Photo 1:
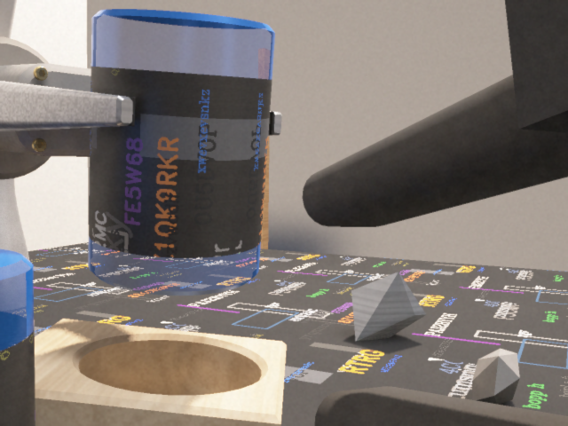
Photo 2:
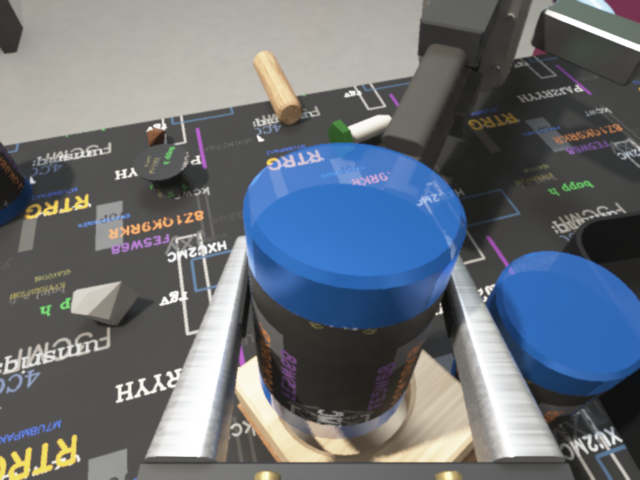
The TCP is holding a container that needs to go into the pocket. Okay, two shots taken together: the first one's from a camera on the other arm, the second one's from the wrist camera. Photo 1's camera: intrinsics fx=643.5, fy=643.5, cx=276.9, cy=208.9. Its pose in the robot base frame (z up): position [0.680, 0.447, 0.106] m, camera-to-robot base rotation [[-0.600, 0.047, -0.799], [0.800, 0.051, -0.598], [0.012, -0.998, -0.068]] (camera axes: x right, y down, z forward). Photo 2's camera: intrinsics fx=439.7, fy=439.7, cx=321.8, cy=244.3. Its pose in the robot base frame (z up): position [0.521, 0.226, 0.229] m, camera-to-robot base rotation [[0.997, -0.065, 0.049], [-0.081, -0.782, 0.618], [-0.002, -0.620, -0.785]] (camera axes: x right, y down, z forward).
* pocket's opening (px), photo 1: [172, 359]
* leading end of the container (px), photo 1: [175, 269]
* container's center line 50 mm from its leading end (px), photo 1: [181, 119]
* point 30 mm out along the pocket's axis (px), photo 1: [180, 269]
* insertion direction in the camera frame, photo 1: [-0.10, 0.99, 0.07]
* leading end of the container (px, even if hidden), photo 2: [333, 366]
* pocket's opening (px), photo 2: [343, 381]
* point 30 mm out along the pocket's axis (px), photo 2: [341, 347]
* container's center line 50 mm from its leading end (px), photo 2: [344, 279]
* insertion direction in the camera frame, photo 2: [0.06, 0.67, 0.74]
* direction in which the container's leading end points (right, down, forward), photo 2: [-0.05, 0.71, 0.70]
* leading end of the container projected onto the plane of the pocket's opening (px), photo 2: [335, 397]
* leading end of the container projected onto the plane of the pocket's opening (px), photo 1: [168, 352]
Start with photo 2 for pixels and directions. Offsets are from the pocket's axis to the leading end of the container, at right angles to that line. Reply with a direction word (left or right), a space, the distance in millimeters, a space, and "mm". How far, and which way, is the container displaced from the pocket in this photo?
left 3.8 mm
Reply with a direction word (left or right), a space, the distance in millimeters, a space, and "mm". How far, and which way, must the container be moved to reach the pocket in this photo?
right 3.8 mm
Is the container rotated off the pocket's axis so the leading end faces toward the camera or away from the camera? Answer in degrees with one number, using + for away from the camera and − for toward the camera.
-4
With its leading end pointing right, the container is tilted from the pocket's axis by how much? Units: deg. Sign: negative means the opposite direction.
-6
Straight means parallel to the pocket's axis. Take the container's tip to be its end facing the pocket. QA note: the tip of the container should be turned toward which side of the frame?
Right
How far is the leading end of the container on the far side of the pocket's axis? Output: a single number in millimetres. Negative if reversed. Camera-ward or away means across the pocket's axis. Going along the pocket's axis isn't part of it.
-6.7
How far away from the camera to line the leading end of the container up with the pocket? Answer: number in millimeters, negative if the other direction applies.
6.7
